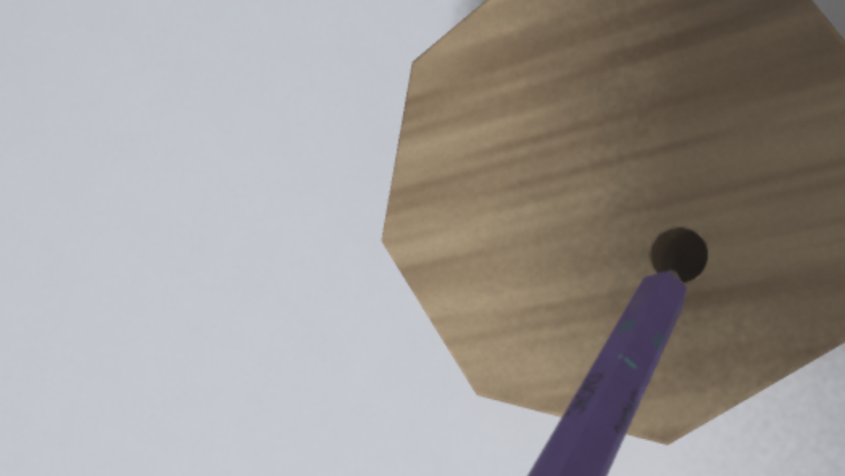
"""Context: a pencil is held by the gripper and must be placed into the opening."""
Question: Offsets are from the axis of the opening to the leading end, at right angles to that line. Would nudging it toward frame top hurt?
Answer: No
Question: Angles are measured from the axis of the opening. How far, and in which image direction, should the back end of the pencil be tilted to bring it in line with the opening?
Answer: 2° to the right
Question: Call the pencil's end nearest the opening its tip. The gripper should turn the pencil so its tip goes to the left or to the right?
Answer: So the tip goes to the left.
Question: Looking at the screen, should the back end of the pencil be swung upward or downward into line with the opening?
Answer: upward
